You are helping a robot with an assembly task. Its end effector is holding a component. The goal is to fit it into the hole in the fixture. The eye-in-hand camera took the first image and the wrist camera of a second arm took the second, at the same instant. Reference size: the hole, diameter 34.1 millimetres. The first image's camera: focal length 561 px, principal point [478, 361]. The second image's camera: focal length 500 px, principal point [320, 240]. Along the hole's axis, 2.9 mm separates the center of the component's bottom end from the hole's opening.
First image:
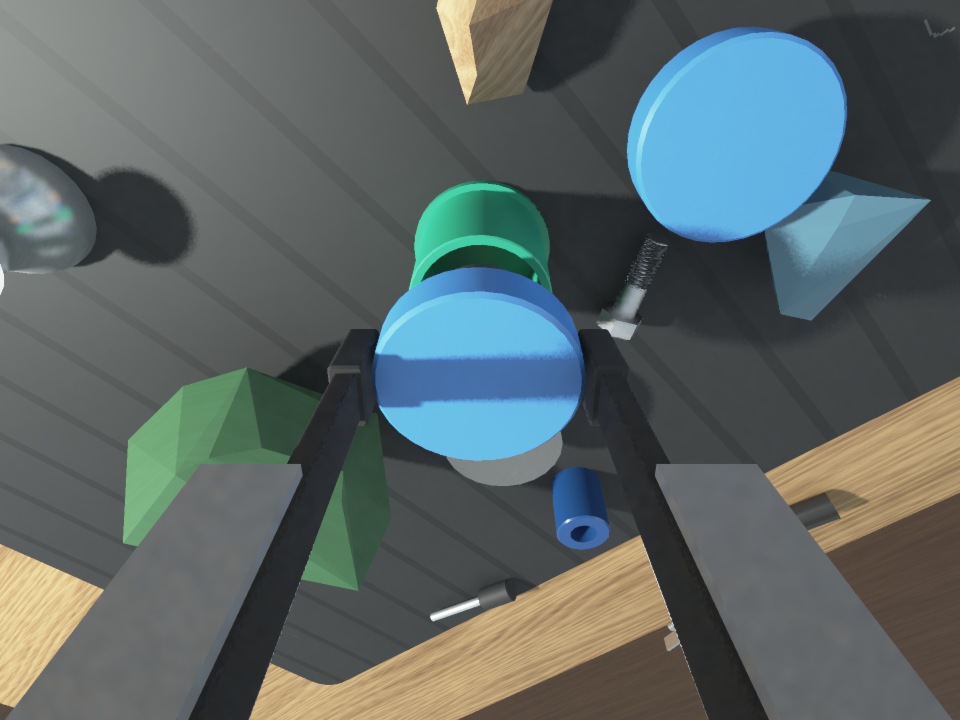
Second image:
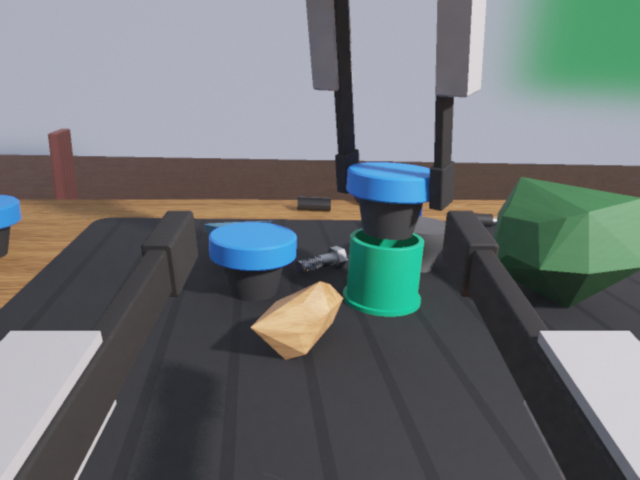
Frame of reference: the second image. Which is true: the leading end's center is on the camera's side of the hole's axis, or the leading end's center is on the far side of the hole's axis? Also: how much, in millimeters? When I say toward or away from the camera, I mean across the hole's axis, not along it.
0.0 mm
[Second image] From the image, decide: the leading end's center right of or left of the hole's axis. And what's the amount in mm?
0.0 mm
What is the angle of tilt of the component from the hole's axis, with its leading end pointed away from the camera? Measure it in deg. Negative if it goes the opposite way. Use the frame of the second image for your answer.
0
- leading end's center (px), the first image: [480, 309]
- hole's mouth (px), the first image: [480, 303]
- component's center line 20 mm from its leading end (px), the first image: [479, 352]
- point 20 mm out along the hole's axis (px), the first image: [479, 345]
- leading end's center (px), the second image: [387, 232]
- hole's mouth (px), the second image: [386, 237]
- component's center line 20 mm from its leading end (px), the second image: [391, 195]
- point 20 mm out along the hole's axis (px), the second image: [390, 201]
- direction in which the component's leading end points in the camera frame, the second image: [-0.05, 0.95, 0.31]
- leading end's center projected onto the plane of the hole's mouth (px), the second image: [387, 237]
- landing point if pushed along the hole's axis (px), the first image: [480, 303]
